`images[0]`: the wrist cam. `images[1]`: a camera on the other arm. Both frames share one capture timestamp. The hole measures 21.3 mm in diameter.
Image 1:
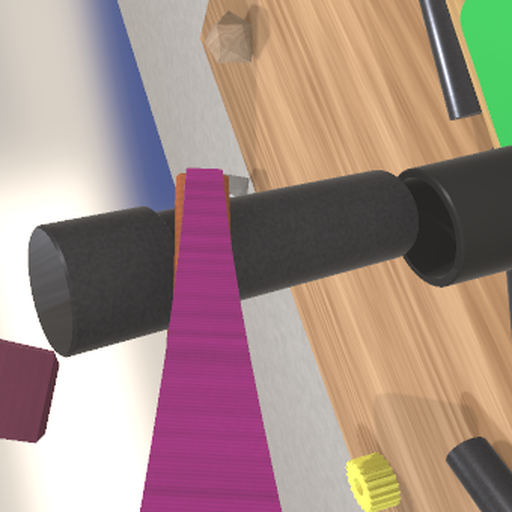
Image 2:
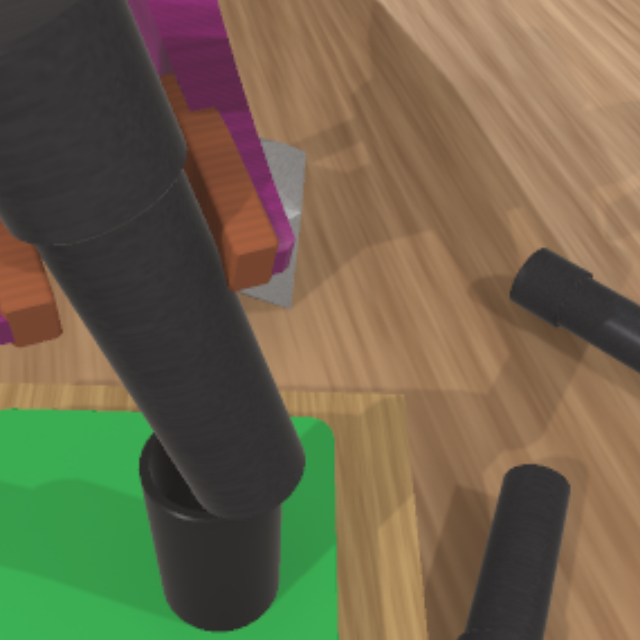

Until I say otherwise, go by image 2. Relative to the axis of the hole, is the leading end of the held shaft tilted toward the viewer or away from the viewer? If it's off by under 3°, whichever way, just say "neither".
neither
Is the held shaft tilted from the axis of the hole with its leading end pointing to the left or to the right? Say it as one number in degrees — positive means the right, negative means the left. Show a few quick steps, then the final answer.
Leading end at (248, 469)
50 mm back along its center line: (118, 224)
If it were straight, that would be at (241, 212)
The difference has a component of 125.2 px to the left
At about 8.54 px/mm, that's 125.2 / 8.54 = 14.7 mm
Its back end leans asin(14.7 / 50) = 17° that way, so its leading end points to the right
Answer: 17
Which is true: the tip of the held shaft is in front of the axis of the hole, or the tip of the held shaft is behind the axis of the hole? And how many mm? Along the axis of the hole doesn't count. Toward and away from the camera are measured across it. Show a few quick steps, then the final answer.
Image 2: leading end at (248, 469), hole at (211, 460)
Image 1: leading end at (381, 214), hole at (422, 228)
Let g be the gap along the axis, d the offset away from image 2's camera, and s the offset to the right in image 2
s ≈ 6.3 mm
In image 2 it looks -2.1 mm out along the axis: 0.61 g + 0.79 d - 0.03 s = -2.1
In image 1 it looks 7.0 mm out along the axis: 0.86 g - 0.05 d + 0.5 s = 7.0
Solving: g = 4.1 mm, d = -5.6 mm
Answer: in front, 5.6 mm
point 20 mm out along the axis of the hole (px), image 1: (332, 250)
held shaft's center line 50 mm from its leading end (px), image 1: (181, 260)
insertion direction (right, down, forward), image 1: [0.97, -0.22, 0.14]
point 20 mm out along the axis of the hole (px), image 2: (204, 381)
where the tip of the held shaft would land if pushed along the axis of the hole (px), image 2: (249, 484)
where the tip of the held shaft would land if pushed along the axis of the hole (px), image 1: (398, 210)
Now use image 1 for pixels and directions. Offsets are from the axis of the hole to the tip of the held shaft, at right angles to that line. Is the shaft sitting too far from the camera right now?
Yes
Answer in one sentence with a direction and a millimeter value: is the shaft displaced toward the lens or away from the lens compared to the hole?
It is displaced 6.9 mm away from the lens.
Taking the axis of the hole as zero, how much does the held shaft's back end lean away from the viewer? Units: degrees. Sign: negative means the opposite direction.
-17
